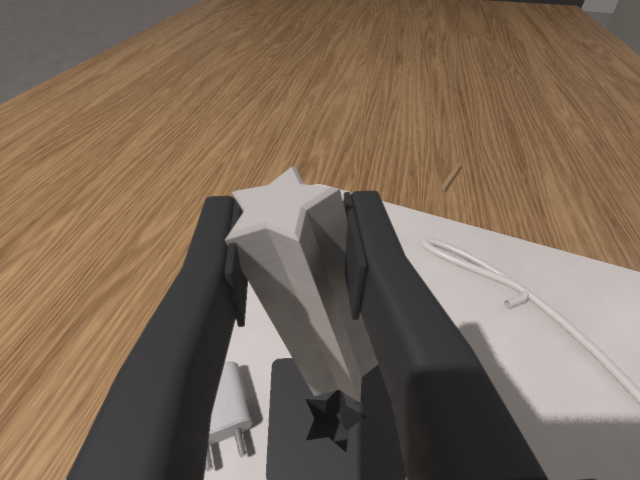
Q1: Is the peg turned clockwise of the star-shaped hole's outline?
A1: No.

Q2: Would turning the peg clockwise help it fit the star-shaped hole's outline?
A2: Yes.

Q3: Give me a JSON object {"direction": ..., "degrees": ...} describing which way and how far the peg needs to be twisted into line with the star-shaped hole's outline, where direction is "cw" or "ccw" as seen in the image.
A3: {"direction": "cw", "degrees": 2}

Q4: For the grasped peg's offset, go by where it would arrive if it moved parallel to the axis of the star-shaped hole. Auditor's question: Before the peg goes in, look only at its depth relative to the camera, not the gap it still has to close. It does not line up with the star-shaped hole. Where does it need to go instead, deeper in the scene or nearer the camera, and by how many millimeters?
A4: Nearer the camera, 4.4 mm

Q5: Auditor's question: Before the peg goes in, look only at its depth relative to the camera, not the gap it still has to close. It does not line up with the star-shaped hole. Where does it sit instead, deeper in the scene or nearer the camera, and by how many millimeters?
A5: Deeper in the scene, 4.4 mm

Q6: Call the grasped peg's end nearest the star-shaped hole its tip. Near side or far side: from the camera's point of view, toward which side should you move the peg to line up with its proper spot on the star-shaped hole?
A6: Near side

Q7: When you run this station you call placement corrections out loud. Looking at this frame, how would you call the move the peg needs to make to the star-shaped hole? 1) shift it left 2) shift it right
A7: 1

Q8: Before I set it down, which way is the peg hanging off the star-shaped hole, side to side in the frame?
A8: Right

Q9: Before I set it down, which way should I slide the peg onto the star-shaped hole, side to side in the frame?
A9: Left

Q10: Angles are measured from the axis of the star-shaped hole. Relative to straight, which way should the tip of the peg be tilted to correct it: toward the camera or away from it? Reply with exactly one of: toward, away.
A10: toward

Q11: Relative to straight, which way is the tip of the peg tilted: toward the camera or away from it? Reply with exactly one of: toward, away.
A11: away

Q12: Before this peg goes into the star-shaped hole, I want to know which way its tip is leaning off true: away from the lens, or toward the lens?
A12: Away from the lens

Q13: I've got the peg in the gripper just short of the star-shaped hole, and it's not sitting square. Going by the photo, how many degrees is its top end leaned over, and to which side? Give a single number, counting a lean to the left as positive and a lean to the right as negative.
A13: 13°

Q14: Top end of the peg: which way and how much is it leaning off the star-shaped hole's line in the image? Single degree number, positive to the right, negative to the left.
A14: -13°

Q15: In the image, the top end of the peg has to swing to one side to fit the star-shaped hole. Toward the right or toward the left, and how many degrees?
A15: Toward the right, 13°
